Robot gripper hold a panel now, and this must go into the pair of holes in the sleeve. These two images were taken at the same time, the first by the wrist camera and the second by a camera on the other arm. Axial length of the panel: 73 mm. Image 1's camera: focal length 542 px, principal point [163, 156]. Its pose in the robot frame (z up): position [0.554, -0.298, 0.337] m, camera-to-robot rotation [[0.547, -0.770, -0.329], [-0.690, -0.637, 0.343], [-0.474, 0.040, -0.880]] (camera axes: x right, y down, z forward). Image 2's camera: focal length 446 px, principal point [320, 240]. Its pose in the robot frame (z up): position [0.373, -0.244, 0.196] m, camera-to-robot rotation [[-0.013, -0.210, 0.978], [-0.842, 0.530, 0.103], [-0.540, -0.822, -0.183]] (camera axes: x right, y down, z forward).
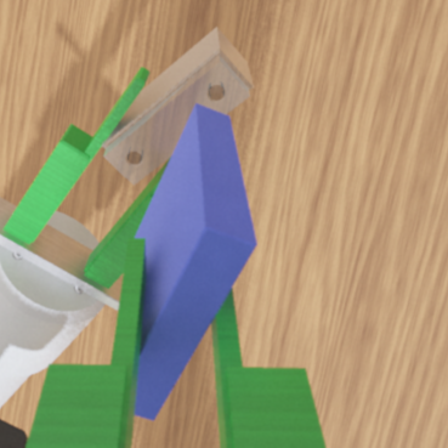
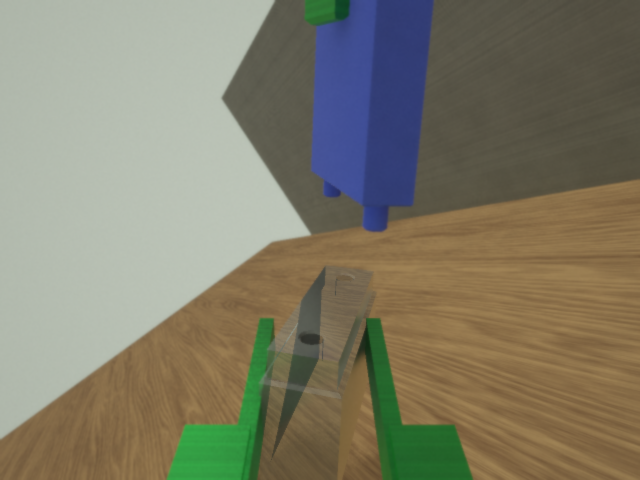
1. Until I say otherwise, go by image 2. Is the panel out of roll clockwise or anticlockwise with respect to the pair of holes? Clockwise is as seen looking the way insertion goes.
anticlockwise
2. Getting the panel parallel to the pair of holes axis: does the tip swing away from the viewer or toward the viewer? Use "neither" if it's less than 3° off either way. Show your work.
If it were straight, the panel would be seen about 76° from end-on
It's seen about 78° from end-on
Its tail end leans 78 - 76 = 2° away from the viewer, so its tip points toward the viewer
=> neither
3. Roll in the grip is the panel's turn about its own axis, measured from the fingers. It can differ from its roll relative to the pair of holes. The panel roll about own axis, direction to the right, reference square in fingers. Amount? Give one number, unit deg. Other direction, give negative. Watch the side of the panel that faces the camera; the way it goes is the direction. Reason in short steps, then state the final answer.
Across its tip, its midline runs from [340, 210] to [359, 210]
Square in the fingers, that would run from [341, 211] to [357, 209]
So it's rolled about 22° to the left
=> -22
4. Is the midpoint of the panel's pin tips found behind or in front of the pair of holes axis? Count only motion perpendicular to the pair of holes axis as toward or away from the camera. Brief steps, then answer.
Image 2: tip at [349, 210], pair of holes at [330, 302]
Image 1: tip at [177, 173], pair of holes at [174, 127]
Let g be the gap along the axis, d the offset away from image 2's camera, and s the offset to the right in image 2
s ≈ 4.0 mm
In image 2 it looks 24.9 mm out along the axis: 0.9 g + 0.43 d - 0.01 s = 24.9
In image 1 it looks 15.1 mm out along the axis: 0.42 g - 0.76 d + 0.49 s = 15.1
Solving: g = 28.5 mm, d = -1.6 mm
=> in front
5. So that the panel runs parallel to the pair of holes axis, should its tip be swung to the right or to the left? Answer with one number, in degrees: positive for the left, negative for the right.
0
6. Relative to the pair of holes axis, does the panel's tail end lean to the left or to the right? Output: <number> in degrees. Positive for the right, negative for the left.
0
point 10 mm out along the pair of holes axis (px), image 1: [173, 138]
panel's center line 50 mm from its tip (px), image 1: [177, 267]
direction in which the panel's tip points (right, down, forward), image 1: [0.03, -0.45, 0.89]
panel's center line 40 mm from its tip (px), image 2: [359, 50]
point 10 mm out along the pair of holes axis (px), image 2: [332, 270]
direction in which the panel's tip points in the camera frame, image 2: [-0.04, 0.96, 0.27]
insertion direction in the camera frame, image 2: [-0.03, 0.95, 0.30]
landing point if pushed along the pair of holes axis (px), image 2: [344, 305]
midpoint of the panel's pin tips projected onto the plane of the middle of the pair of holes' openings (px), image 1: [180, 136]
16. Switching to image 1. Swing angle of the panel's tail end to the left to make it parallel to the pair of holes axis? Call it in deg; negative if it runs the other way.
1
